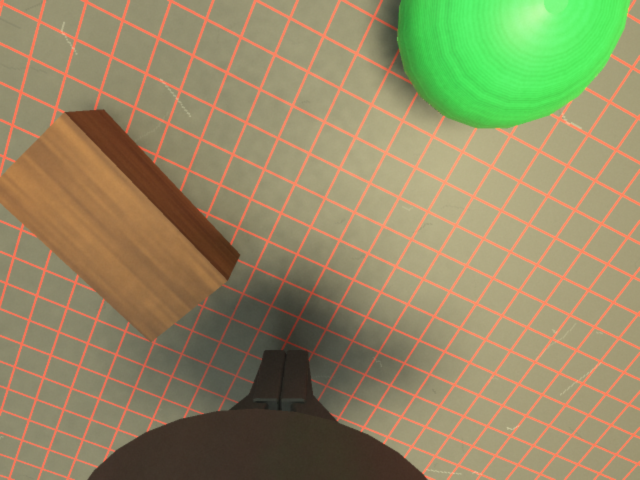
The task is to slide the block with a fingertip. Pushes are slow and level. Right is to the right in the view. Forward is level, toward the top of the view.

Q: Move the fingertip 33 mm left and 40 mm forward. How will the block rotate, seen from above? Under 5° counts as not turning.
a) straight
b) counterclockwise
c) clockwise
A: a

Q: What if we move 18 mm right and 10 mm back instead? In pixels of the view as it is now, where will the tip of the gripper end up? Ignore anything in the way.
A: [341, 399]

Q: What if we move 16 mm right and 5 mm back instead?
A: [336, 386]

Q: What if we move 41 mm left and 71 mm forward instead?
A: [131, 155]

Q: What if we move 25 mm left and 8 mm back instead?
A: [212, 395]

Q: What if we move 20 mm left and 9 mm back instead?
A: [227, 396]
